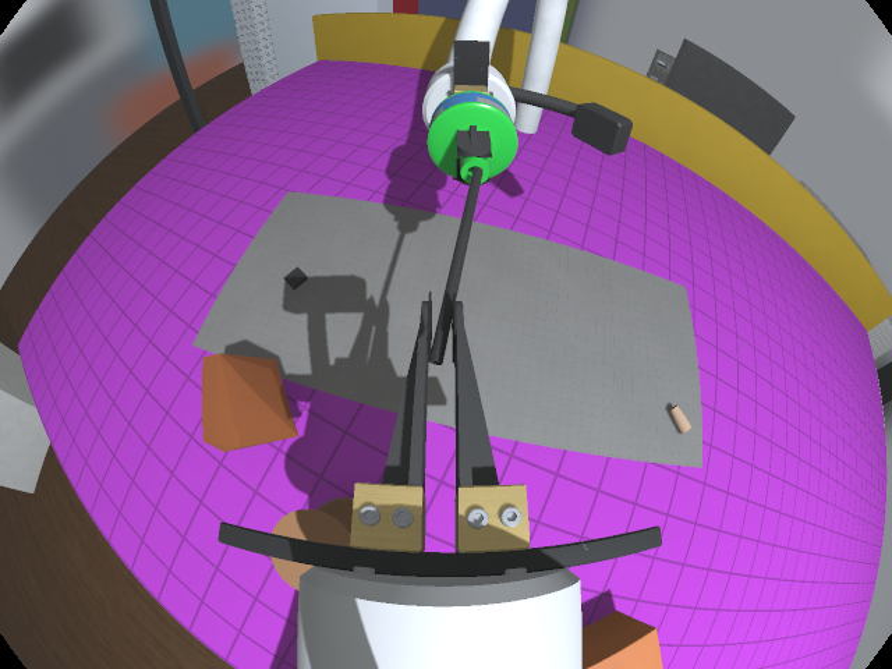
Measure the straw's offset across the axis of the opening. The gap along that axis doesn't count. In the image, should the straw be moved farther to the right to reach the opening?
No

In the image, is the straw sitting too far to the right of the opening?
Yes

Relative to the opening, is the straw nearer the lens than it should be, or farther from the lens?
Nearer

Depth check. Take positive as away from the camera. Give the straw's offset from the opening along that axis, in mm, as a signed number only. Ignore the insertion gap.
-4.3

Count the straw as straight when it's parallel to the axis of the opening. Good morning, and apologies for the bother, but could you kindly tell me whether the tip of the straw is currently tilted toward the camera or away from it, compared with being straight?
Toward

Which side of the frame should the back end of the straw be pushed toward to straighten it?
Right

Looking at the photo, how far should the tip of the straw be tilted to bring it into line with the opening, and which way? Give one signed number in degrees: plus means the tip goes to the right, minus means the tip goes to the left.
-11°

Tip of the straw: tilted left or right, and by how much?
Right by 11°
